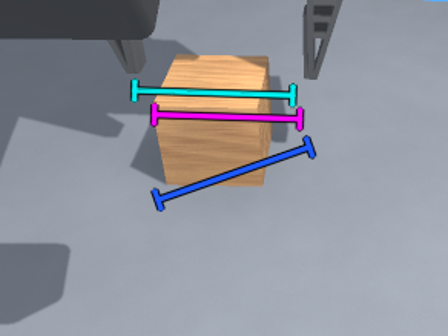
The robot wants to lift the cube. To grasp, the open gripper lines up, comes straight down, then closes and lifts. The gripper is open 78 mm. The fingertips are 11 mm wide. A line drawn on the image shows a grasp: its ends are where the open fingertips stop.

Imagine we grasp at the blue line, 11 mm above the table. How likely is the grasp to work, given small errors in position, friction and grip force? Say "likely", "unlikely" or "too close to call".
unlikely
